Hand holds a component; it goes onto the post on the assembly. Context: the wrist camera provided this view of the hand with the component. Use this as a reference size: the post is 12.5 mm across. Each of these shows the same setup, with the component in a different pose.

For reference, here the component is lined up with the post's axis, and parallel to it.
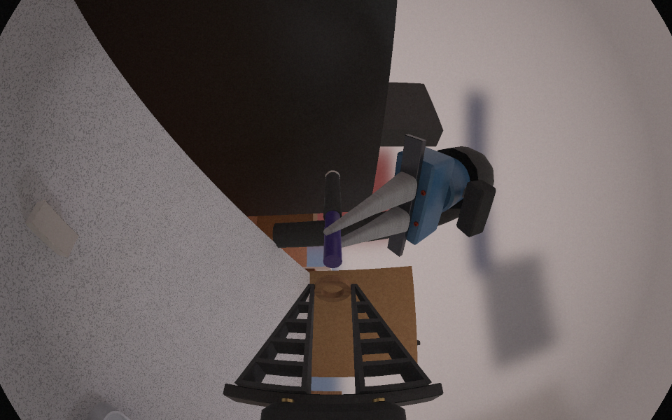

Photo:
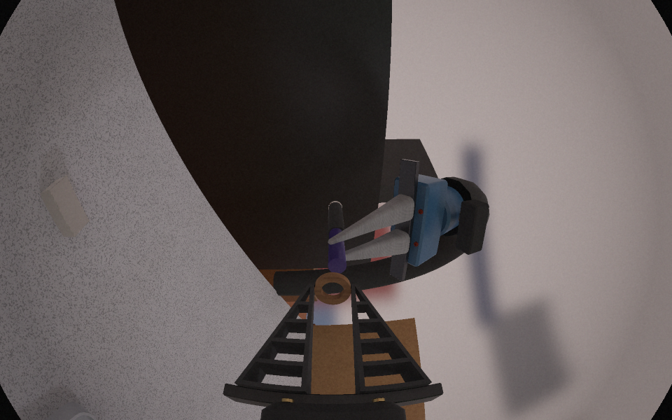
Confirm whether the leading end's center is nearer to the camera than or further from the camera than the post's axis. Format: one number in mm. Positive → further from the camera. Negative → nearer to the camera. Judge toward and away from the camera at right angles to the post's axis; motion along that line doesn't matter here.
0.6

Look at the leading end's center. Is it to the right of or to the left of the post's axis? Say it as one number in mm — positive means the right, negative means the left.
-3.1
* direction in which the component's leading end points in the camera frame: [0.01, -0.33, 0.95]

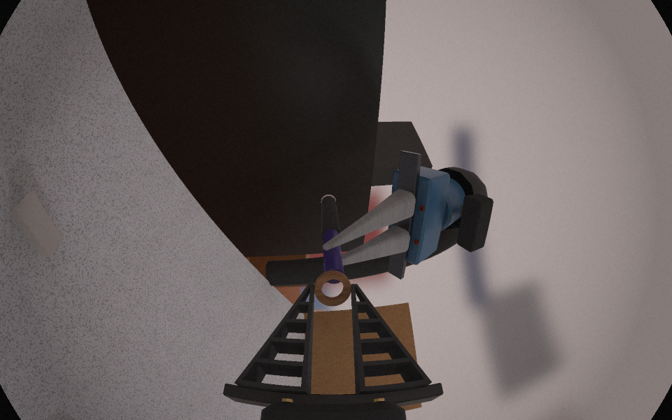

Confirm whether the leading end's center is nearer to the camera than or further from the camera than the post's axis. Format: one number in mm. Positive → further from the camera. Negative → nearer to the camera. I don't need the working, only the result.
3.2

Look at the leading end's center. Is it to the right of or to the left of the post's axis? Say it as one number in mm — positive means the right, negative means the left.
-1.7
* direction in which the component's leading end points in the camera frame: [-0.13, -0.05, 0.99]

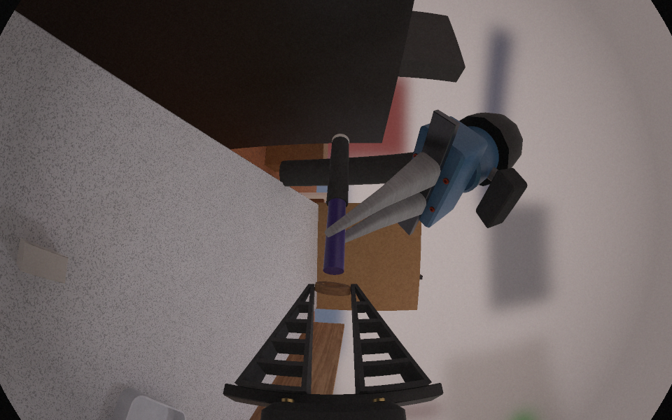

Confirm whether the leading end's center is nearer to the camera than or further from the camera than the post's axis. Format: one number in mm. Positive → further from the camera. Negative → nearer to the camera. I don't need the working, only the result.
4.2

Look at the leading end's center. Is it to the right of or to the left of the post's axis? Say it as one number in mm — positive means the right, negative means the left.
0.2
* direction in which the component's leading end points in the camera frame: [0.12, -0.98, 0.16]

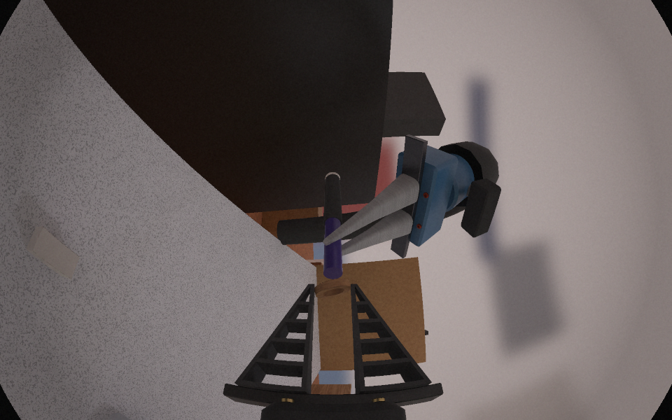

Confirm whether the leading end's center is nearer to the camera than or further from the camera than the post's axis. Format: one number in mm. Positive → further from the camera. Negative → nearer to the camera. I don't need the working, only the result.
-4.4

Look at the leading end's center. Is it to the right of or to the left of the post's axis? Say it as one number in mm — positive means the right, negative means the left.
-0.8
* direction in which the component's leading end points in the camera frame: [-0.23, -0.78, 0.58]

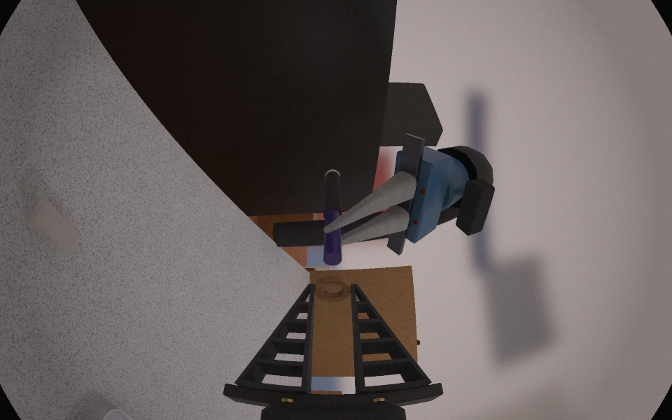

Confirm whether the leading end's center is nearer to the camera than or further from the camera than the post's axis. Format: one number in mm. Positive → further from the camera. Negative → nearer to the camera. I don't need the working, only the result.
0.1

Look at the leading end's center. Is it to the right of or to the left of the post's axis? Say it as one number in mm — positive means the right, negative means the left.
0.0
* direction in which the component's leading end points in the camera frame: [-0.02, -0.56, 0.83]

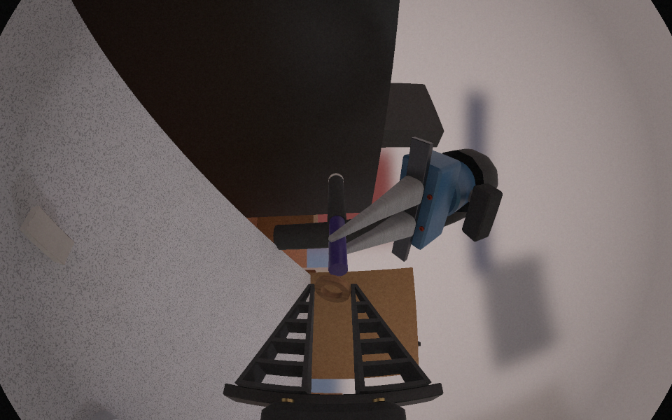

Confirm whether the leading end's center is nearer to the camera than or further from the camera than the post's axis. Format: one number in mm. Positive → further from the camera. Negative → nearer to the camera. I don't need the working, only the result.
0.2

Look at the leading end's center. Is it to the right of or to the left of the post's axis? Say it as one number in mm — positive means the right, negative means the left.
-2.9
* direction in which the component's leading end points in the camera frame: [0.25, -0.54, 0.80]
